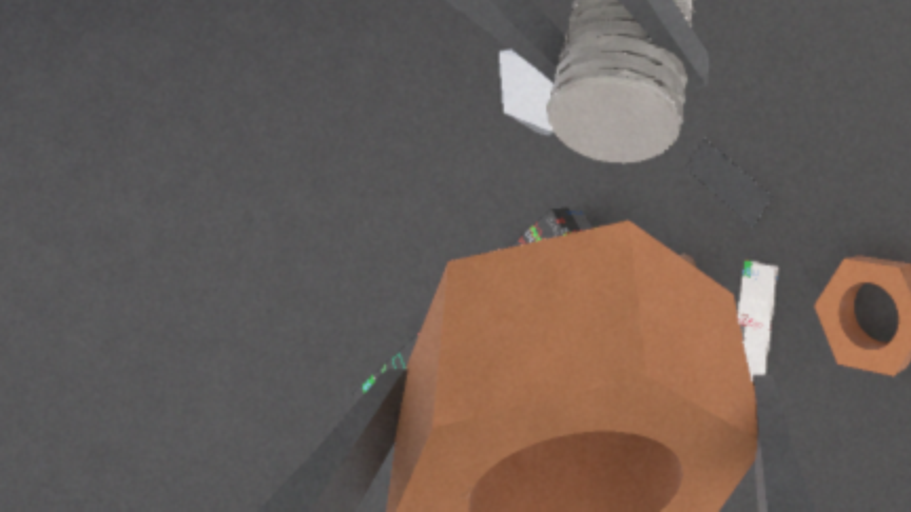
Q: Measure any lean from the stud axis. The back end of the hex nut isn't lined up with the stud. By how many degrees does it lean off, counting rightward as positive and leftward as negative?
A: +11.7°
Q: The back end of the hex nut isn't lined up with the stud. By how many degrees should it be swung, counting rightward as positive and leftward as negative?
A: -11.7°
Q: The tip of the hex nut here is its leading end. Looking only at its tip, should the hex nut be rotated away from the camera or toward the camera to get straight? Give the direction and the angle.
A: Toward the camera, 9.8°
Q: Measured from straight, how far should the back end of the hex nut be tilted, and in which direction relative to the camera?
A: 9.8°, away from the camera
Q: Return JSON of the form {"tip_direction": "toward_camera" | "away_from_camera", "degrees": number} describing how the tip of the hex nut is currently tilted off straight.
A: {"tip_direction": "away_from_camera", "degrees": 9.8}
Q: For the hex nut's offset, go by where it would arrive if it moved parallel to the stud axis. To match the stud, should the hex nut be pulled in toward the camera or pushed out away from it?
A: Pushed out
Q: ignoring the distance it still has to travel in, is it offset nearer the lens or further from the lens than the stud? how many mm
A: nearer the lens, 5.5 mm
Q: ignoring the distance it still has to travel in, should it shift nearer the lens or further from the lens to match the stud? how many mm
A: further from the lens, 5.5 mm
